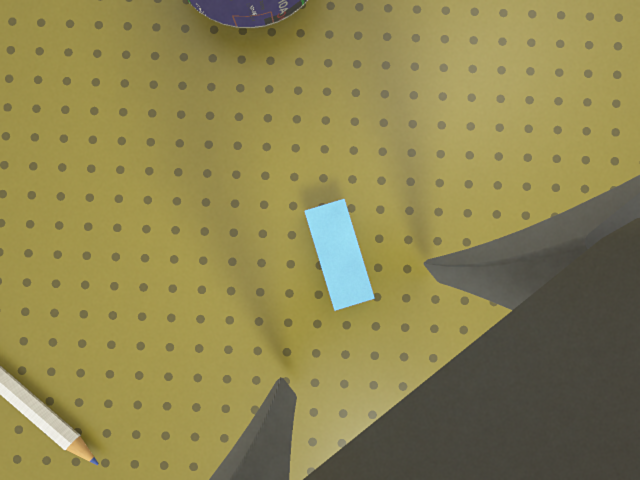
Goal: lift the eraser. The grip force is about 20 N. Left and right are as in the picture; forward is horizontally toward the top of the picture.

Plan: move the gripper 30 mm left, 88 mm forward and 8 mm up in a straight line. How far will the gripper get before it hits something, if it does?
All the way
